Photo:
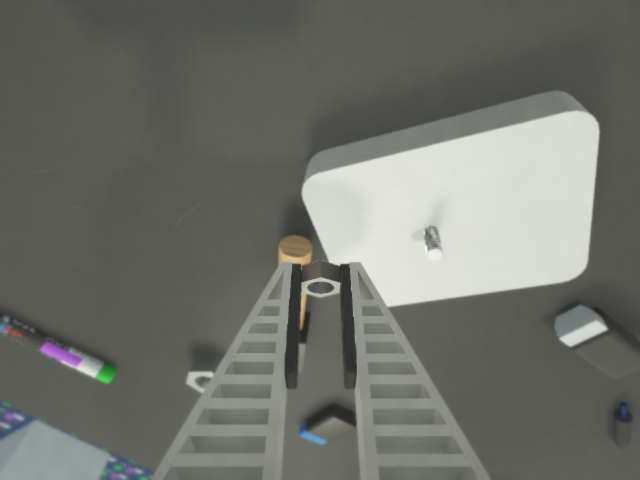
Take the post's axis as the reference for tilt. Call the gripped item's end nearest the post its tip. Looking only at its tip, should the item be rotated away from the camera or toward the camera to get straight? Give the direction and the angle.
Away from the camera, 17.8°

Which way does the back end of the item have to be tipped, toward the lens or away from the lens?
Toward the lens

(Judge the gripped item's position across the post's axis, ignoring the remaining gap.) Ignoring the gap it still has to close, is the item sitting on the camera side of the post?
Yes

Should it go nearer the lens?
No

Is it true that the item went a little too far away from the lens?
No

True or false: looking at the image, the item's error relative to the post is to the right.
False

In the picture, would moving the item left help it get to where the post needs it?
No

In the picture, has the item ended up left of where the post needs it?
Yes
